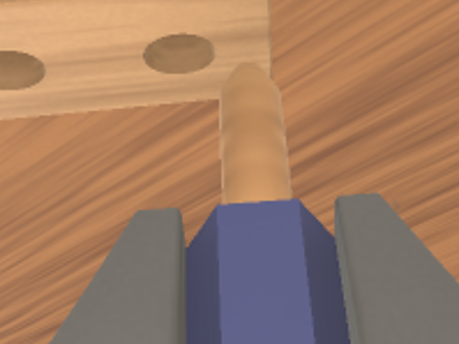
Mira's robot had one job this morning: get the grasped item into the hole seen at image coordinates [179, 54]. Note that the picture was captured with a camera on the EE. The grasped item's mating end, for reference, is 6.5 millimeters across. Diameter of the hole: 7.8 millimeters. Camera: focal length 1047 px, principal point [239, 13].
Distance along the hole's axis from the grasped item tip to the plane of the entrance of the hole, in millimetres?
2.3 mm
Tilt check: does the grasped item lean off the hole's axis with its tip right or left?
Right
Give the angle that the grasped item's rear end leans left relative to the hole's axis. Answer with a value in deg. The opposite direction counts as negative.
2
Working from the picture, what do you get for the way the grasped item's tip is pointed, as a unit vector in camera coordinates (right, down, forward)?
[-0.04, -0.61, 0.79]
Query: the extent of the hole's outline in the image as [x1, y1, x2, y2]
[143, 33, 216, 74]
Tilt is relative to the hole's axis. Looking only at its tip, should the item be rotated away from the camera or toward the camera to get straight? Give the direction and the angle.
Toward the camera, 17°
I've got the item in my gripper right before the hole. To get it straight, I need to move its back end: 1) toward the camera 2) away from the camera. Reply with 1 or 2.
2
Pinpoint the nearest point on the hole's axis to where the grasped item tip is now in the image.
[181, 73]
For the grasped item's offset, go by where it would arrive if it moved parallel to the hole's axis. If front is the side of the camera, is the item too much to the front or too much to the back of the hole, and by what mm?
Too much to the back, 1.4 mm.
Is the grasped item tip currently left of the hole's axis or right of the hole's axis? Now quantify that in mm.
Right, 7.1 mm
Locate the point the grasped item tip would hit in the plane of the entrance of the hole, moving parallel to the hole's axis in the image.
[246, 55]
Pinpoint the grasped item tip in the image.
[248, 74]
